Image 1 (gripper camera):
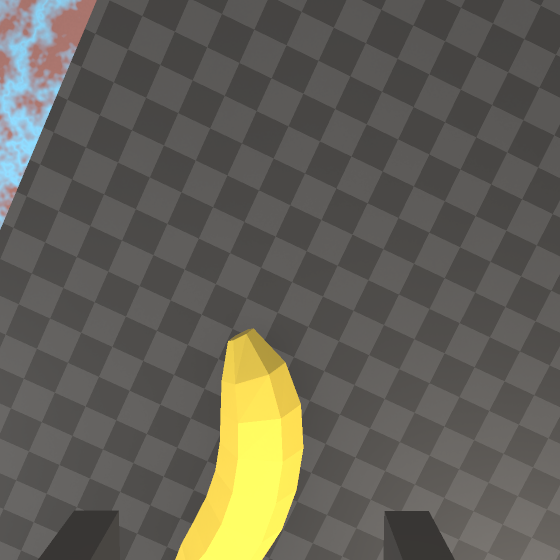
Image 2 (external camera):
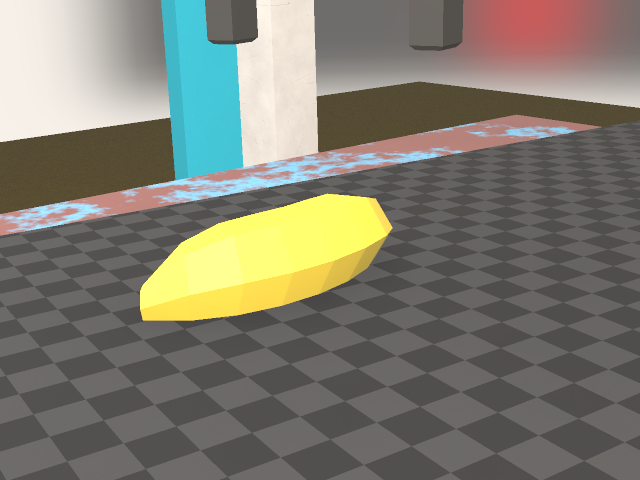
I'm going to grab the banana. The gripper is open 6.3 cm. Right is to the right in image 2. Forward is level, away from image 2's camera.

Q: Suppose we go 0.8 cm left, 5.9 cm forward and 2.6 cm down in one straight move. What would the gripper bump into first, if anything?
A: Nothing
